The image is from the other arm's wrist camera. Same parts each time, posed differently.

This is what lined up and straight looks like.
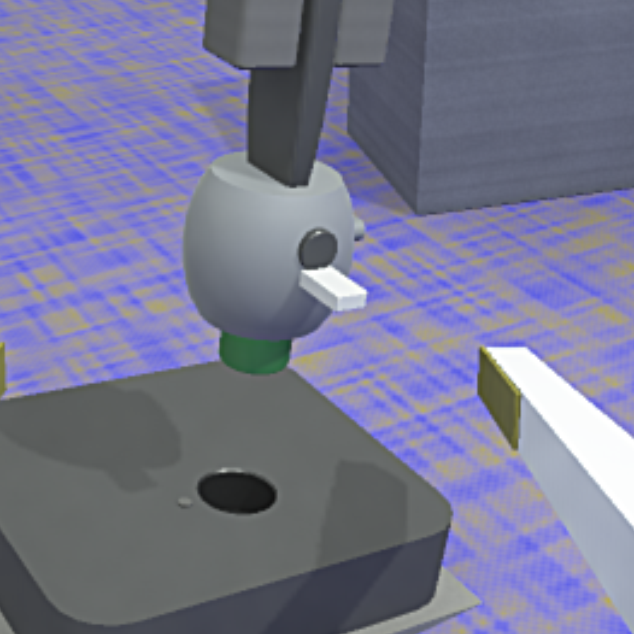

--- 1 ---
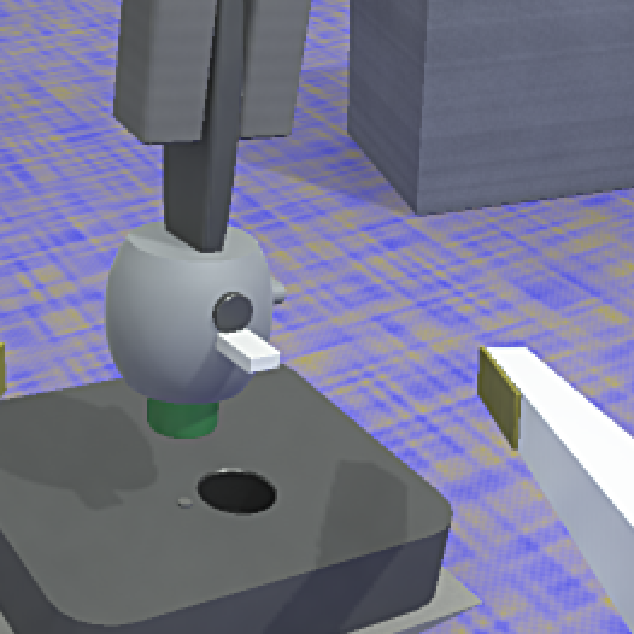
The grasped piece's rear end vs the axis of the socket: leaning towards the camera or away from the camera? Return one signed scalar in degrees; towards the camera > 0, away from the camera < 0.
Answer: -3.5

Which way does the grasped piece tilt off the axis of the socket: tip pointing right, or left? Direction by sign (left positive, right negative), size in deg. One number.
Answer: -1.9

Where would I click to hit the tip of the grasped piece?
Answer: (182, 423)

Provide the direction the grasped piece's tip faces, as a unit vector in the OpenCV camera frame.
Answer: [-0.08, 0.90, 0.42]

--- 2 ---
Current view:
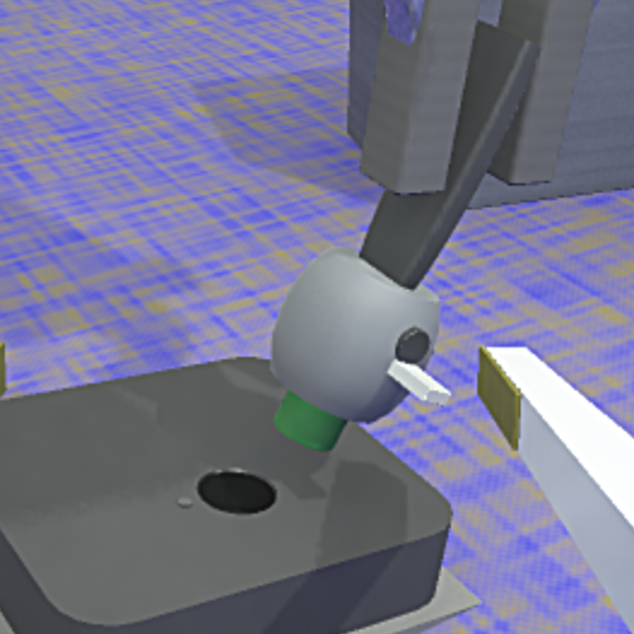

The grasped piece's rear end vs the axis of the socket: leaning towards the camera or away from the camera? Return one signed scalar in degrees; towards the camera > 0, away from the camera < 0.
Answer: -12.0

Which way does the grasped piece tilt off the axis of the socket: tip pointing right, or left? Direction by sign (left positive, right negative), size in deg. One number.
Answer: 18.2

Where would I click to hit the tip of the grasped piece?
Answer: (302, 434)

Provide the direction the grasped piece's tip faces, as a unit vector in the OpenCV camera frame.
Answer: [-0.43, 0.86, 0.27]

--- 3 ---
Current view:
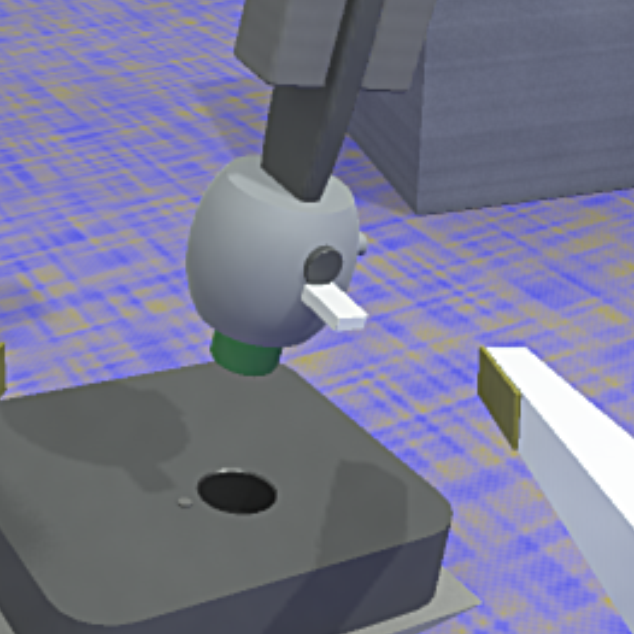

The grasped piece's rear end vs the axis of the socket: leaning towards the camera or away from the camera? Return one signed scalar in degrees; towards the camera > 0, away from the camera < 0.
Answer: 2.9

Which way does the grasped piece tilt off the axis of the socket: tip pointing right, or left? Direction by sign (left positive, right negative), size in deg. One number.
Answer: 6.9

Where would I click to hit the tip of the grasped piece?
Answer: (243, 357)

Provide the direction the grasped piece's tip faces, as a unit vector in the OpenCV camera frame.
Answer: [-0.23, 0.83, 0.51]

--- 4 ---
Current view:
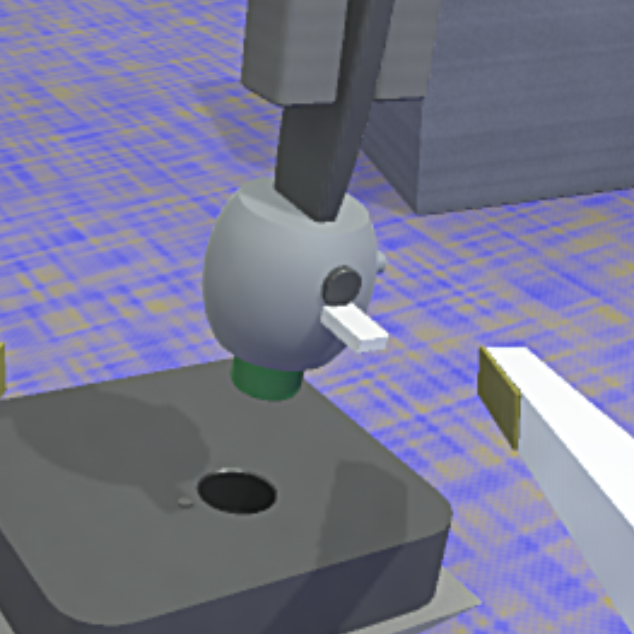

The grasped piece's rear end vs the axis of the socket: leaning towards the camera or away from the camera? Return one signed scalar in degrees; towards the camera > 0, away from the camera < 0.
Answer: 2.4

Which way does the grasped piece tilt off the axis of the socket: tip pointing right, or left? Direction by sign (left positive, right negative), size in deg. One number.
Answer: 4.2

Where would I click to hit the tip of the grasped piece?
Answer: (264, 382)

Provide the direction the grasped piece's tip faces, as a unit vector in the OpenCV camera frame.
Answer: [-0.18, 0.84, 0.51]

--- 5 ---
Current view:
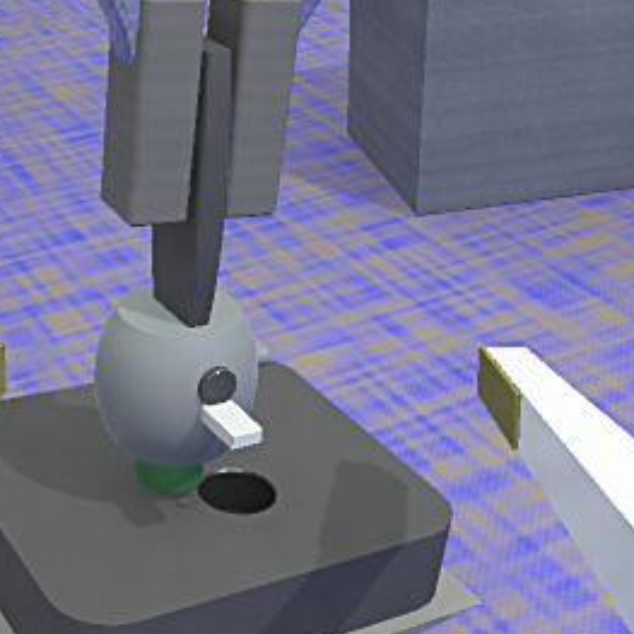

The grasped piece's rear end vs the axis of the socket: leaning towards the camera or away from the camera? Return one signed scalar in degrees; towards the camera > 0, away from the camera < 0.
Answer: 0.7

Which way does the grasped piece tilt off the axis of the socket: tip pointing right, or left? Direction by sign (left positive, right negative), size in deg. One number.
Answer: -1.1

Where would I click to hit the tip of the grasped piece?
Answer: (169, 476)

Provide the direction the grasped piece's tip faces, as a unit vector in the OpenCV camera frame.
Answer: [-0.09, 0.87, 0.48]

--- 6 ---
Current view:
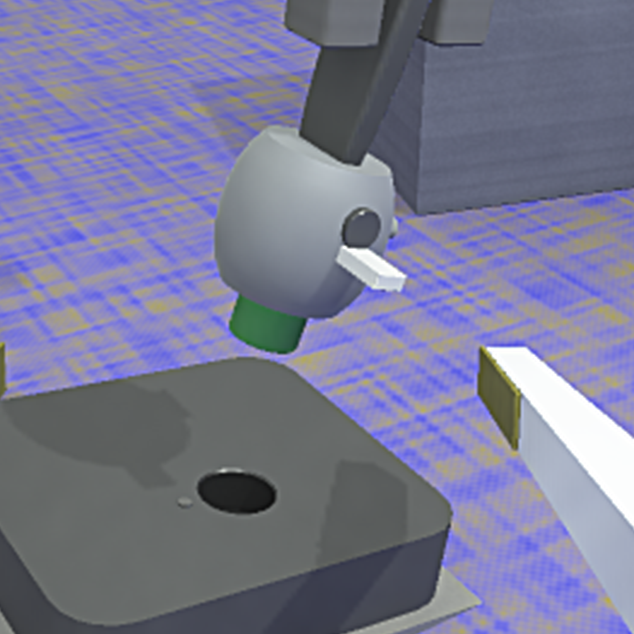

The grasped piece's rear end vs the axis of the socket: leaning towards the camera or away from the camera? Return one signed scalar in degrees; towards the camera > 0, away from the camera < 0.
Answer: -5.8

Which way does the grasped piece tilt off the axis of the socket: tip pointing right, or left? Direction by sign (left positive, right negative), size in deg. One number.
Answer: 11.5

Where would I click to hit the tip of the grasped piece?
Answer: (262, 337)

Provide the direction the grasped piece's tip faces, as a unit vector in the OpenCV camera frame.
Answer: [-0.31, 0.87, 0.37]

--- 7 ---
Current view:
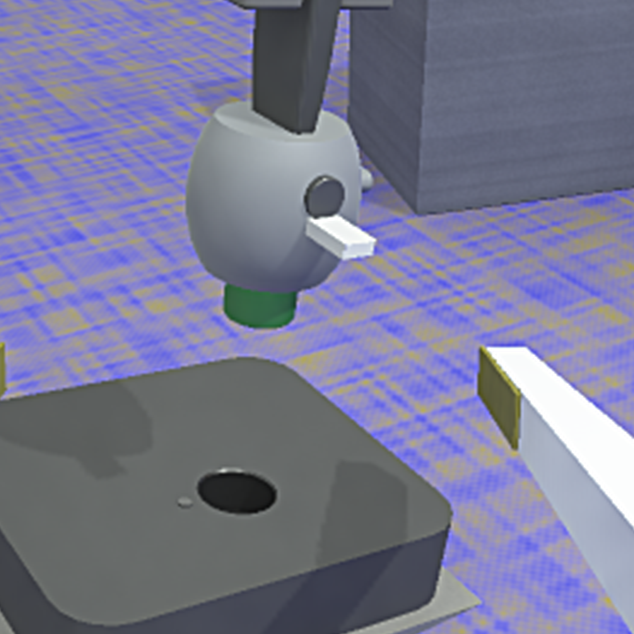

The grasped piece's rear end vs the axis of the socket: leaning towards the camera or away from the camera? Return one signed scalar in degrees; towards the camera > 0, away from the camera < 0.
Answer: 0.2

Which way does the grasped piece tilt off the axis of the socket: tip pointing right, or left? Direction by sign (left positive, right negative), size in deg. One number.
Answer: 0.0

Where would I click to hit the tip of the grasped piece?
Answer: (258, 313)

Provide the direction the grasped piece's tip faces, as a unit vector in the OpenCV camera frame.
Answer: [-0.11, 0.87, 0.48]
